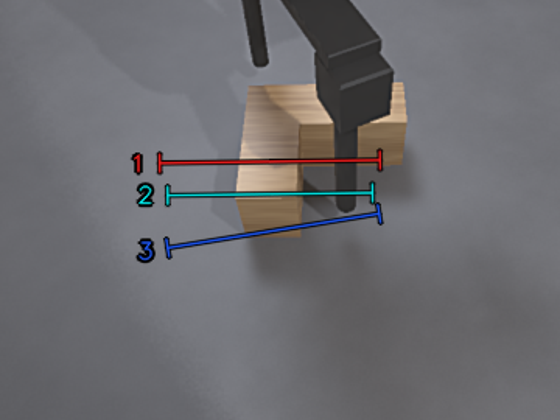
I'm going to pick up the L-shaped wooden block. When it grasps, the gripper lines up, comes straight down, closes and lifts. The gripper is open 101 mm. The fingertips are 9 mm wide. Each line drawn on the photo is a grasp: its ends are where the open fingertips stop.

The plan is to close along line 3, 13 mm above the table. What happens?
A finger catches its edge, and pushes it aside.
